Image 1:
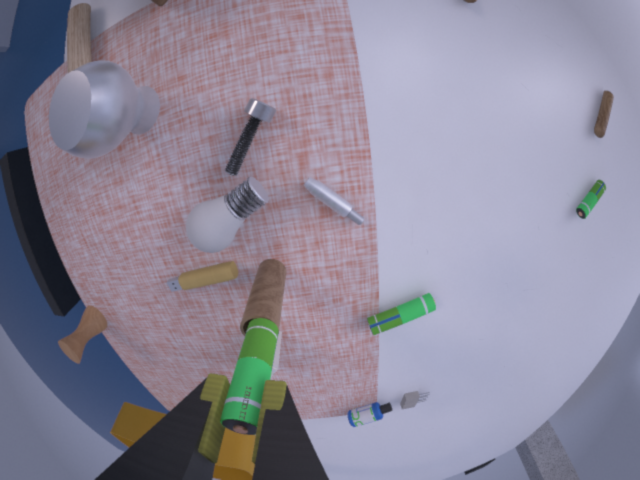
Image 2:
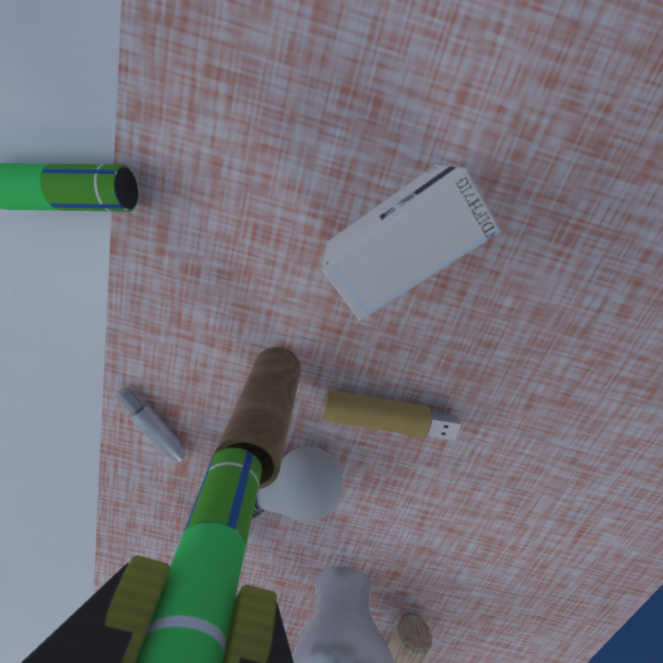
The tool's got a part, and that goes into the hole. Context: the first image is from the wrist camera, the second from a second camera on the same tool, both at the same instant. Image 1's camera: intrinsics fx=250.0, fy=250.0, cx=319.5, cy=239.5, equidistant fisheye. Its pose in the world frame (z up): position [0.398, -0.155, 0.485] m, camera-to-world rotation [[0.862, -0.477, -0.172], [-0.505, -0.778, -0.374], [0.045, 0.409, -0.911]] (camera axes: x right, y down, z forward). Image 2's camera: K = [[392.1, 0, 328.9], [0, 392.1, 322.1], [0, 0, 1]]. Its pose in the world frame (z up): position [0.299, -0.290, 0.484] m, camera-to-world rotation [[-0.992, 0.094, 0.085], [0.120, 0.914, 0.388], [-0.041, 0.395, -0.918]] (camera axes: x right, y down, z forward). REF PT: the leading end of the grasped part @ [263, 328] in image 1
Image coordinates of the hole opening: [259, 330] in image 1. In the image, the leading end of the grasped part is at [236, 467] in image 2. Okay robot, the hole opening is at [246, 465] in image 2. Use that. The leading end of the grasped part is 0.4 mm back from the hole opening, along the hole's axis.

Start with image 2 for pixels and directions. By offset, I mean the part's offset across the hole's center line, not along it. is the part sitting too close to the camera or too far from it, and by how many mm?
too far from the camera, 1.3 mm
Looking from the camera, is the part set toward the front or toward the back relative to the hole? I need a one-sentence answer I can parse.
It is set toward the back.
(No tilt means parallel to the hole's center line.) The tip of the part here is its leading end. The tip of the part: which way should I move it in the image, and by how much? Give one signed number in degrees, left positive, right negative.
-3°
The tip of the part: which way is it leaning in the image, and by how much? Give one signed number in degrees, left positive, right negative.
3°
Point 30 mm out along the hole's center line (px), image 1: [249, 382]
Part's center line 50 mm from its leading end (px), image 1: [240, 427]
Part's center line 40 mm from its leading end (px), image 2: [188, 630]
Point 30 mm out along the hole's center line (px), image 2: [211, 571]
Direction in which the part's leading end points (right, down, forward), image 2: [0.00, -0.41, 0.91]
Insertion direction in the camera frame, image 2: [0.04, -0.40, 0.92]
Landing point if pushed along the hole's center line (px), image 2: [236, 465]
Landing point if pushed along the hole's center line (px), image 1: [263, 328]
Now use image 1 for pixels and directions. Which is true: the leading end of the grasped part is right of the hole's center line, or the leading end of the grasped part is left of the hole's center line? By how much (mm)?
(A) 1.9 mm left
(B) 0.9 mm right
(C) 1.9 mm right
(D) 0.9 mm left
C
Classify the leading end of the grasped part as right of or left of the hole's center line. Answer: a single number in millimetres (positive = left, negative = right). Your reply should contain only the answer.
-1.9
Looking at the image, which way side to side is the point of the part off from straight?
Right
